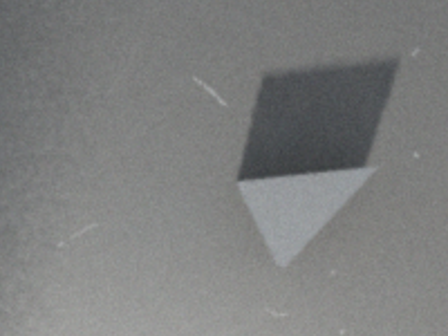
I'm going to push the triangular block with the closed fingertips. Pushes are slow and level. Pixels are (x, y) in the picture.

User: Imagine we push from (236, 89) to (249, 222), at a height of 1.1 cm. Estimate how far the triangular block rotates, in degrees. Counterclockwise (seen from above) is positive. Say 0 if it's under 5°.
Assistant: 41

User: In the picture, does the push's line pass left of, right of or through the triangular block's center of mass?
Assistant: Left of it

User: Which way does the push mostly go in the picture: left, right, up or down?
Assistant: down
